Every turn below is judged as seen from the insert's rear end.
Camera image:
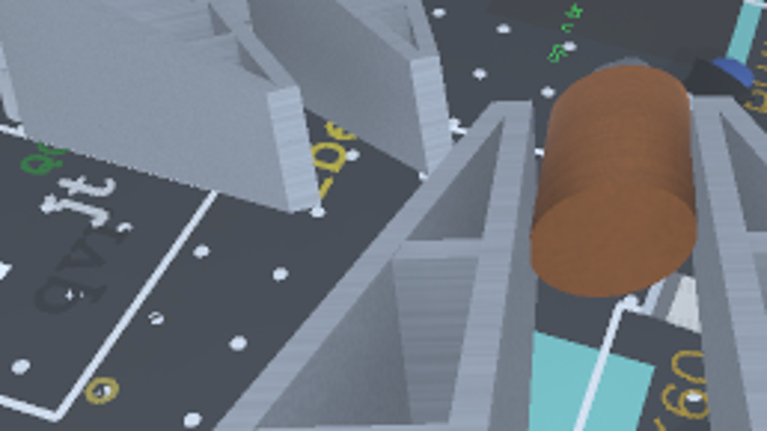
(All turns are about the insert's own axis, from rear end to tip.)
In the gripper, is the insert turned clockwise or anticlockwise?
Anticlockwise
